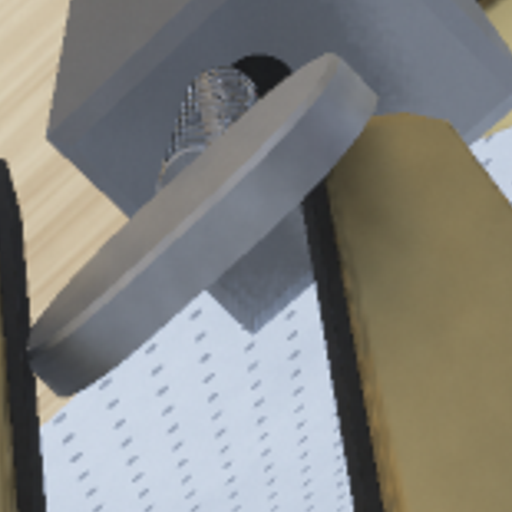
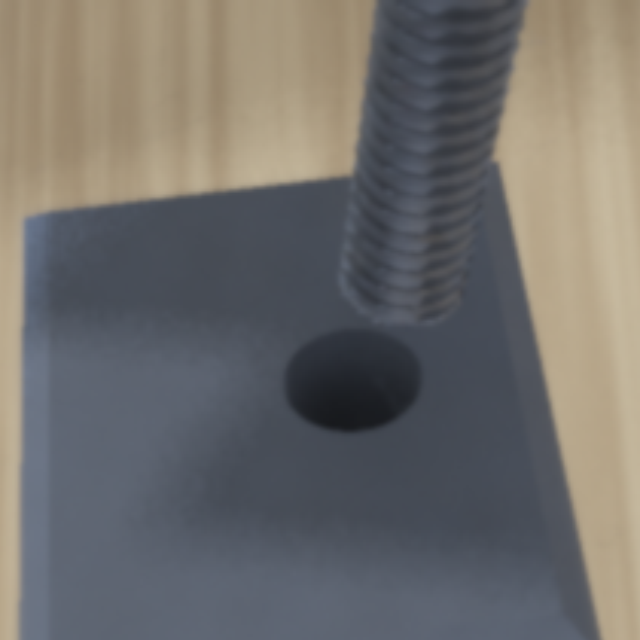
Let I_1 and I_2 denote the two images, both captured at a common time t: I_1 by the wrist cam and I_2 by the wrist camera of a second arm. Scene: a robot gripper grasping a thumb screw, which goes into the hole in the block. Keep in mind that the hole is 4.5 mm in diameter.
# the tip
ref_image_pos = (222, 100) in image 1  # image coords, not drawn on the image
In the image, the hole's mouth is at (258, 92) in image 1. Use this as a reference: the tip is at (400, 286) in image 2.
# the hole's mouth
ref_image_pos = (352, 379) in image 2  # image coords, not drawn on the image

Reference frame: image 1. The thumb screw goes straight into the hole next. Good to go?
No. Tilt the thumb screw's back end 3 degrees to the right and 7 degrees further from the camera, pivoting on its tip. Shift the thumb screw 2.0 mm to the right and 0.7 mm further from the camera. Then guide it straight in.
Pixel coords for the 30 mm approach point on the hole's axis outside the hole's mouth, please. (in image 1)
(299, 308)
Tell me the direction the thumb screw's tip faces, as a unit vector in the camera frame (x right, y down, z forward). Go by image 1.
[0.13, -0.21, 0.97]
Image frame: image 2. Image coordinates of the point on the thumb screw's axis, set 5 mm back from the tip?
(423, 156)
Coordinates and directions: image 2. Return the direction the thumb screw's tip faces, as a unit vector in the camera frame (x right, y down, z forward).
[-0.03, 0.51, 0.86]
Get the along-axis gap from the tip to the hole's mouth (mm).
2.5
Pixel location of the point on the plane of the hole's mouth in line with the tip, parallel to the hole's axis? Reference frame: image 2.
(401, 344)
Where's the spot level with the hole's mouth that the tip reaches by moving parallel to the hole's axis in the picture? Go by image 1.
(221, 87)
